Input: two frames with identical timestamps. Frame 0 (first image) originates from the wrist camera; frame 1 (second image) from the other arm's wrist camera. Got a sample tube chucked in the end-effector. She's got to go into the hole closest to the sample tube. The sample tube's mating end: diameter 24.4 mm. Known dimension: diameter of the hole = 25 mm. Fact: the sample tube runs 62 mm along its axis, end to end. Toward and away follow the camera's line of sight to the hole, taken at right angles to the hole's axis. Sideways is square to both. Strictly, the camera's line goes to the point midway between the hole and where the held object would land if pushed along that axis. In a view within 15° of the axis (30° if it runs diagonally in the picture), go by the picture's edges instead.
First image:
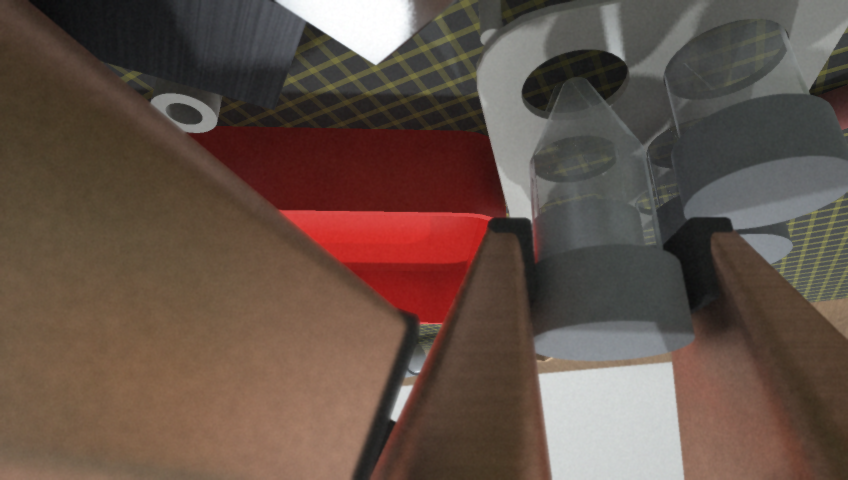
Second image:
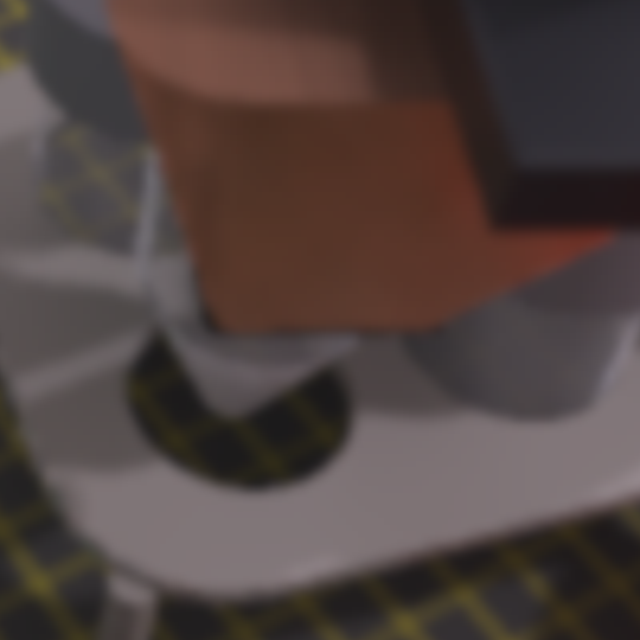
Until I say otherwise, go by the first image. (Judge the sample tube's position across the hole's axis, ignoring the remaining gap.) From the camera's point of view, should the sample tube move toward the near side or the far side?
Toward the far side.
